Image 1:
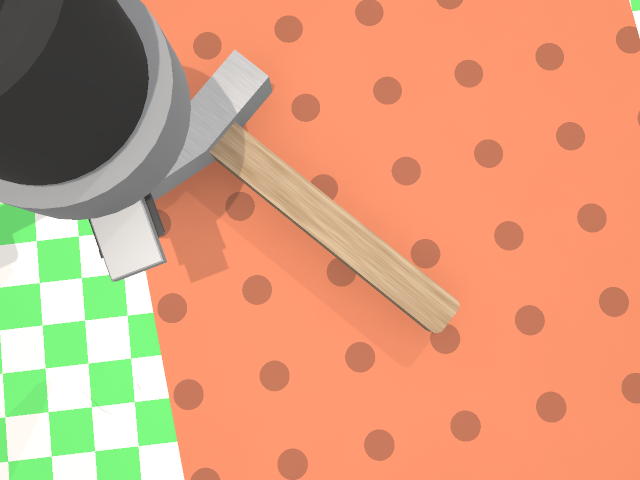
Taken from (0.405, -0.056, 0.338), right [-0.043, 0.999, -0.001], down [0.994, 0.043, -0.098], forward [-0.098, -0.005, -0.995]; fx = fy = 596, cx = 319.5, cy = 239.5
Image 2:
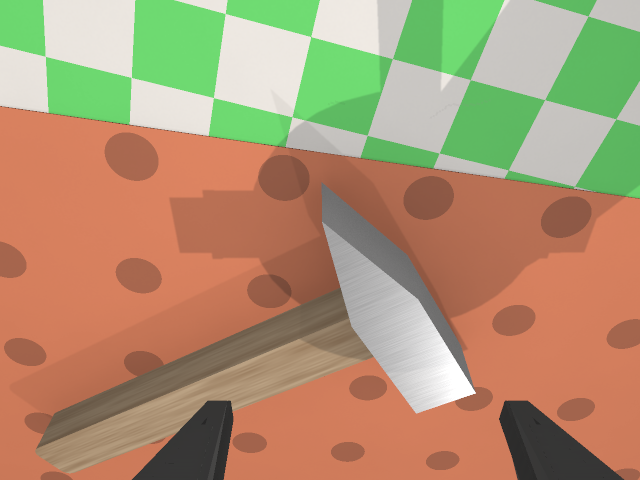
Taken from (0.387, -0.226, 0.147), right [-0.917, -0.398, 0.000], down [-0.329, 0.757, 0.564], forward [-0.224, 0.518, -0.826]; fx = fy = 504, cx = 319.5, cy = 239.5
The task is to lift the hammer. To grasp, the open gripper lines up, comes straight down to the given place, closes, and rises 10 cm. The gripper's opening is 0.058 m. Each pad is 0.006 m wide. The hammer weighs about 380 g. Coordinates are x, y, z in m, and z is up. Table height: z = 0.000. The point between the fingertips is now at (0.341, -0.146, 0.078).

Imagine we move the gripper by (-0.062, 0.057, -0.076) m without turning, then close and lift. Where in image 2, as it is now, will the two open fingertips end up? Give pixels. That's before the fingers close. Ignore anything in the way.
(355, 373) and (492, 373)

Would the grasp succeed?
No

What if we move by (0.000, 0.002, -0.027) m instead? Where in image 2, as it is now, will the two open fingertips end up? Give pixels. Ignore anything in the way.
(245, 326) and (466, 326)
